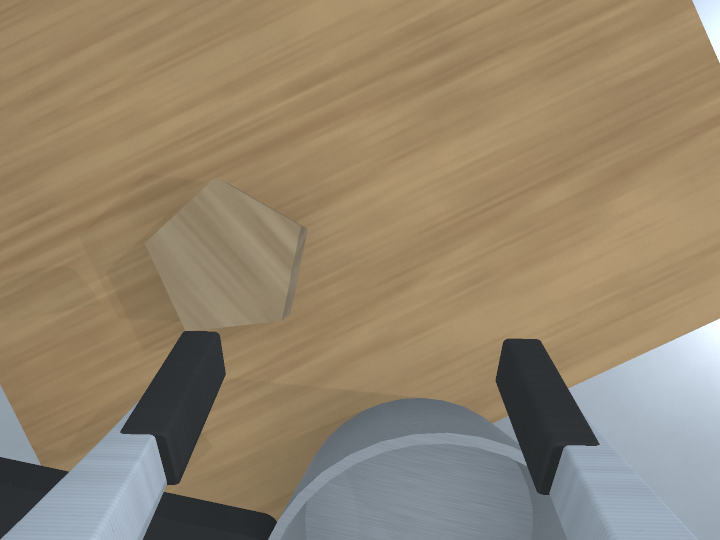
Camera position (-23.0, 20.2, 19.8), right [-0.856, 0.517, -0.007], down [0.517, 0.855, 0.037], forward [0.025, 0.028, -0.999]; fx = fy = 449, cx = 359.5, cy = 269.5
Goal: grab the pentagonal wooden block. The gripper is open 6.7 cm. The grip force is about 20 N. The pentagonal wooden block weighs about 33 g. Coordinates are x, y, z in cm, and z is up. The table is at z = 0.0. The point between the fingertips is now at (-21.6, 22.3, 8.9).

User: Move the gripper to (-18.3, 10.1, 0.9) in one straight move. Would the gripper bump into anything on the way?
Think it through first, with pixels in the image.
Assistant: Path of the gripper's tip: (360, 357) to (143, 103)
Height above the table: 8.9 cm to 0.9 cm
Nothing is in the way.
Answer: No.

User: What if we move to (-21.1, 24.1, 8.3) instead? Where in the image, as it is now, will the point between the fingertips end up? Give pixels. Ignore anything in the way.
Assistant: (378, 419)

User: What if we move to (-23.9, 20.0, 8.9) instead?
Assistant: (393, 225)

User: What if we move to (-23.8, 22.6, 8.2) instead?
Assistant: (440, 318)

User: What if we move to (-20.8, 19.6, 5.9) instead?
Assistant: (292, 273)

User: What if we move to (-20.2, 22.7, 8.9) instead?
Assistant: (317, 399)

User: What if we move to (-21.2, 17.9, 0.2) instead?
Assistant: (301, 229)

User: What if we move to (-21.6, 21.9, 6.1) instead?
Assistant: (354, 324)
